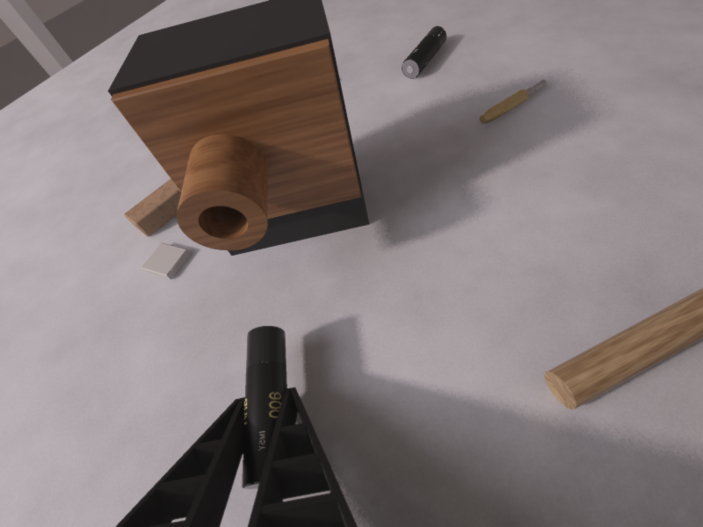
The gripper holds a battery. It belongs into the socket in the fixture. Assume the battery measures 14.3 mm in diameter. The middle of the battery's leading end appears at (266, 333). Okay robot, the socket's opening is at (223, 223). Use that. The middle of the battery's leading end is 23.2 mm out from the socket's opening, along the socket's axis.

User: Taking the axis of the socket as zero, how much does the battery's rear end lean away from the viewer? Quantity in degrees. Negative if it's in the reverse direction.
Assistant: 0
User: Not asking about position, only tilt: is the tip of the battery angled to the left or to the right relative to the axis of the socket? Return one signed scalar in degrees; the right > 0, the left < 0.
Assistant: 0
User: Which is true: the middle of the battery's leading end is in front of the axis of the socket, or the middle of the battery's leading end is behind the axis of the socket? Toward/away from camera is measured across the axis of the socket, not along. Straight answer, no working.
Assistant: behind
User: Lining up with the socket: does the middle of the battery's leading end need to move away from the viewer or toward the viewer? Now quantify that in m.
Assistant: toward, 0.0353 m
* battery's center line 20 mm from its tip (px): (266, 385)
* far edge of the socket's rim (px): (224, 238)
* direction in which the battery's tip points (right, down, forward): [-0.14, -0.79, 0.60]
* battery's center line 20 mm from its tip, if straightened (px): (266, 385)
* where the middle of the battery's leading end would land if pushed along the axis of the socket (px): (266, 284)
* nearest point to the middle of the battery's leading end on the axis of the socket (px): (217, 279)
